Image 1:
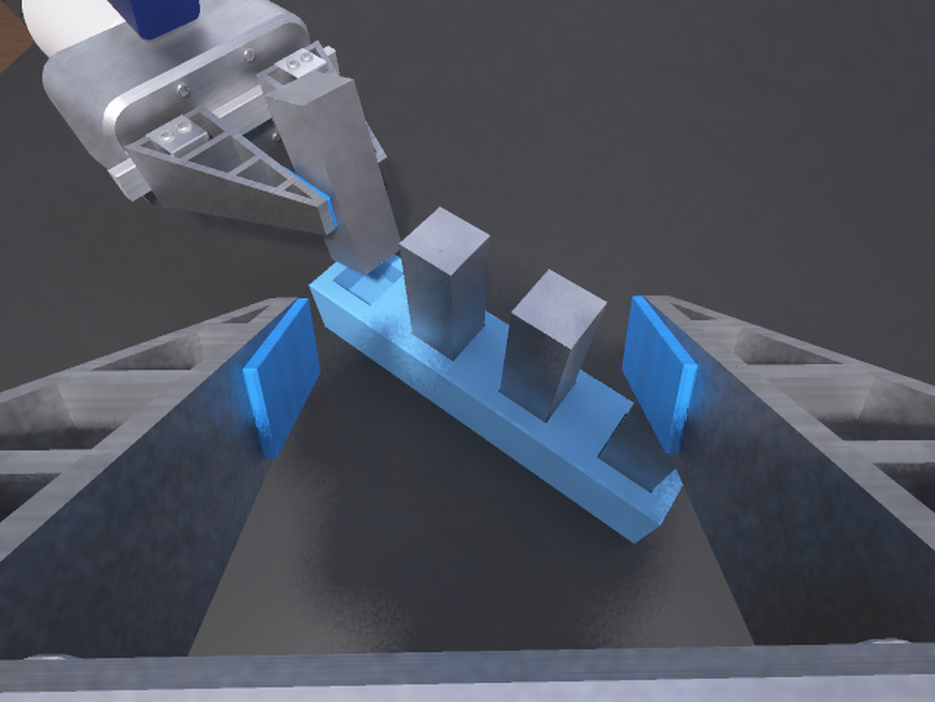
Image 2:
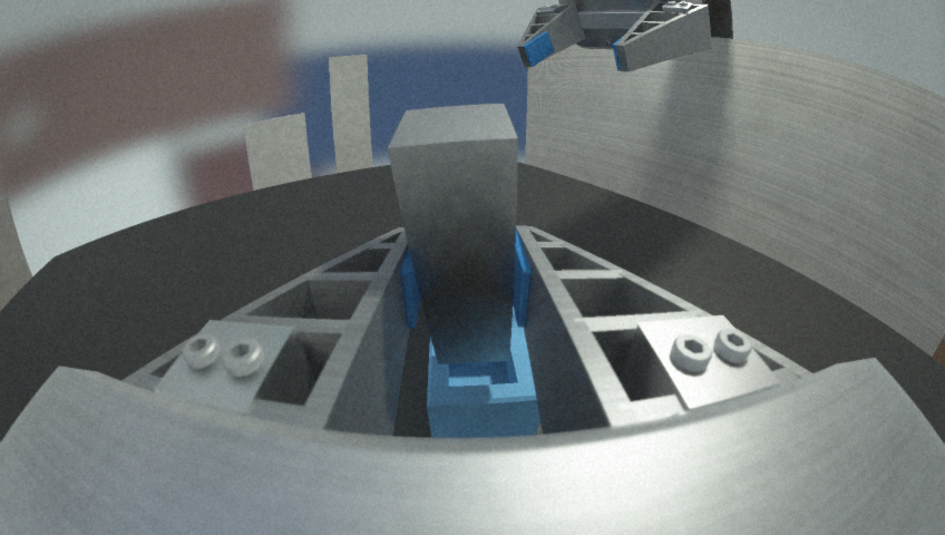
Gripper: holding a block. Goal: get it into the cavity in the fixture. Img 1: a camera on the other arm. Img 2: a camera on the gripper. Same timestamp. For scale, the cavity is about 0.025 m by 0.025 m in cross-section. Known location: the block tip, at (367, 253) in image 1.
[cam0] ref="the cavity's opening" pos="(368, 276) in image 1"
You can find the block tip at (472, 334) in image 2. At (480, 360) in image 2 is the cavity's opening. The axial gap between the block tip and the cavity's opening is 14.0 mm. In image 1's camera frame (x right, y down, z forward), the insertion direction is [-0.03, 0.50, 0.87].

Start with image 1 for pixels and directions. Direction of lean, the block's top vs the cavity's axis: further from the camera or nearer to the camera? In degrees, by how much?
14 degrees further
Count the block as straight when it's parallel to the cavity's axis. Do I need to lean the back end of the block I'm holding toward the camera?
Yes.
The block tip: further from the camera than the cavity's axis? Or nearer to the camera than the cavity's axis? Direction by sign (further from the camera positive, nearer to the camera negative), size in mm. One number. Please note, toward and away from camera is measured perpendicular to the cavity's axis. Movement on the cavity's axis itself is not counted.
+2
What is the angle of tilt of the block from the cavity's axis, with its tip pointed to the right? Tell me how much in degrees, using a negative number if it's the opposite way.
+6
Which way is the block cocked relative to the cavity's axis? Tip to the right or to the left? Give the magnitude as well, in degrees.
6 degrees right
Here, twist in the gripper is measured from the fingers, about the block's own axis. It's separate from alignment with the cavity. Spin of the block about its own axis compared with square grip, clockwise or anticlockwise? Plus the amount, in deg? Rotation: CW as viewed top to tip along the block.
0 degrees
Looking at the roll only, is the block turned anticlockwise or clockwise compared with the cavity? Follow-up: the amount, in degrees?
3 degrees clockwise
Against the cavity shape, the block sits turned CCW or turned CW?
CW
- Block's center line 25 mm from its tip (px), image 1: (350, 206)
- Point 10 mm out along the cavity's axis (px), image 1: (365, 263)
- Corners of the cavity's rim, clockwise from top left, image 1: (331, 280), (366, 249), (404, 273), (370, 306)
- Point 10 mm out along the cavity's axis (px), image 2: (480, 341)
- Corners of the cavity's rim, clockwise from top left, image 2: (447, 340), (508, 338), (518, 382), (447, 386)
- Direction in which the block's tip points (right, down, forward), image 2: [0.05, 0.73, 0.68]
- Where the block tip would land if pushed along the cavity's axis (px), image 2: (472, 362)
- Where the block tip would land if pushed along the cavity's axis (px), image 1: (371, 272)
